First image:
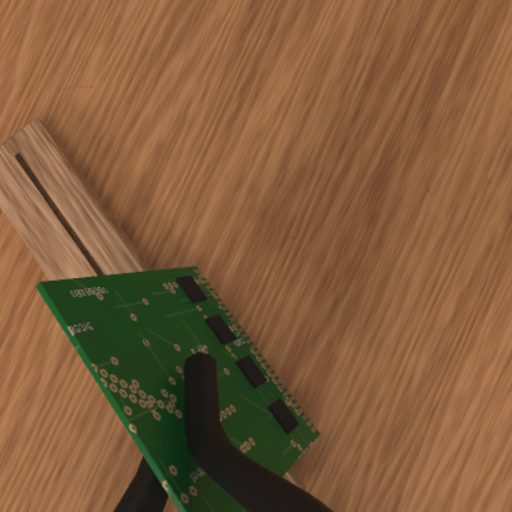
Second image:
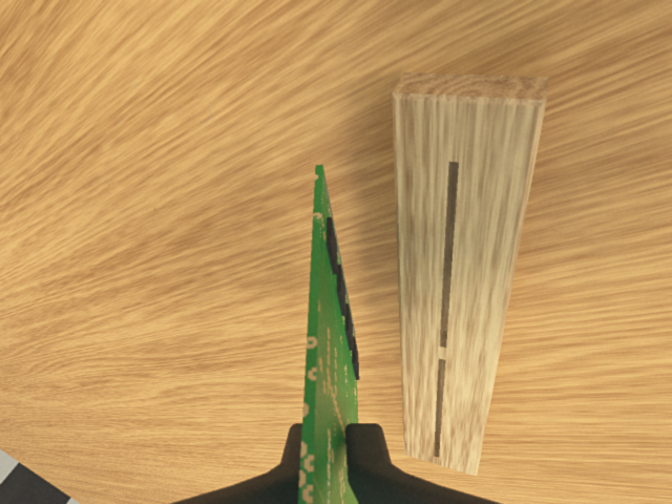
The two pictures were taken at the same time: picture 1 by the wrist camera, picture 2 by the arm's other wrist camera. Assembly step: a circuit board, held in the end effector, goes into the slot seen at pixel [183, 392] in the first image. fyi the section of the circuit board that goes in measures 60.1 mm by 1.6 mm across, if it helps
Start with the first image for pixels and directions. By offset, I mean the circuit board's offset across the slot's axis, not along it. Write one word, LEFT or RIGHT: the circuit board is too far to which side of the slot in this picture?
RIGHT
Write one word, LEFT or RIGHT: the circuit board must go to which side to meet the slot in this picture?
LEFT
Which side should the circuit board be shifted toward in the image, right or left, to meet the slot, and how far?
Left, 22 mm
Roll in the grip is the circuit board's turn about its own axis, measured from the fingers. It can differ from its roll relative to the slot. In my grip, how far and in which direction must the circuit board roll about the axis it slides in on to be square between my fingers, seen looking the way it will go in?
8° clockwise
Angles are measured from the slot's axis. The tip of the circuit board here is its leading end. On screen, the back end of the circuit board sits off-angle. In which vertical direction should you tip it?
Up
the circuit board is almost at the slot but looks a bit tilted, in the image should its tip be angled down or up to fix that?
its tip should be angled down.
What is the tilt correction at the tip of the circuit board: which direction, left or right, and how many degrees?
Left, 19°
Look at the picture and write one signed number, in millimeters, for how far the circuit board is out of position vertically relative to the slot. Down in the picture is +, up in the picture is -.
-14 mm
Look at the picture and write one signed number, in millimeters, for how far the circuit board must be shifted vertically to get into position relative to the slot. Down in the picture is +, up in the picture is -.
+14 mm
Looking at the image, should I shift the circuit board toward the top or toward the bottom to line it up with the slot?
Shift it toward the bottom of the image.
